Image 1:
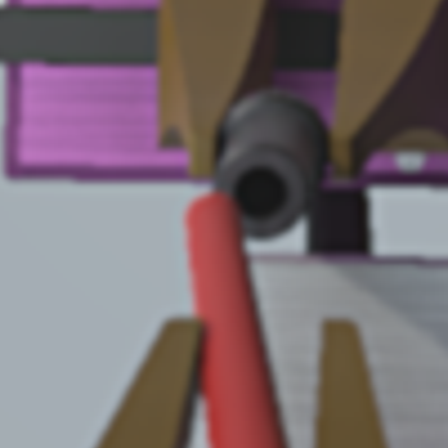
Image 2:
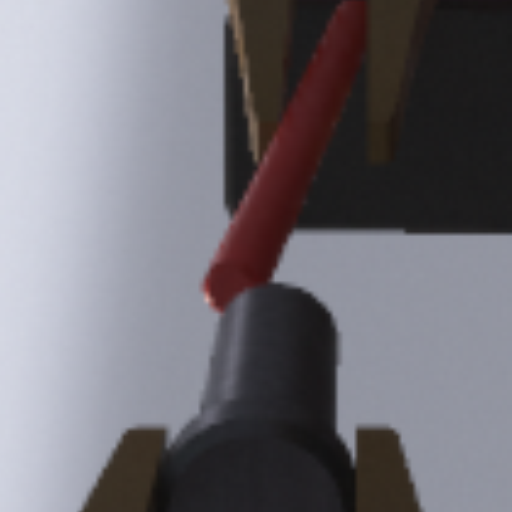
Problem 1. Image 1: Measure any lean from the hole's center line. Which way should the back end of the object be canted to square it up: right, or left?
It should be canted left.
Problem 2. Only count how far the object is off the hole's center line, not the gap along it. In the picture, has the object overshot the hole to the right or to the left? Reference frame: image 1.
It has overshot to the left.
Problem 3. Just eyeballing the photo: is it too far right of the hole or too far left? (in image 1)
It's too far left.
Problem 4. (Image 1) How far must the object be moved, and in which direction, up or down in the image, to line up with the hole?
0.7 mm up
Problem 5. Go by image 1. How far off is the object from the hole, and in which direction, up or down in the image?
0.7 mm down
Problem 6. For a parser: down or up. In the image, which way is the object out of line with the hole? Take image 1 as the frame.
down
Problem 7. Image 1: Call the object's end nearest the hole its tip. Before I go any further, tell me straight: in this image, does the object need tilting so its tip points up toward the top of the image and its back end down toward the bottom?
No
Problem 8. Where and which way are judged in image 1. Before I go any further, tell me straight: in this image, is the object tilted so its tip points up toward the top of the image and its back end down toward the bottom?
Yes
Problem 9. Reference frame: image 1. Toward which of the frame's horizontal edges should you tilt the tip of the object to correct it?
Toward the bottom edge
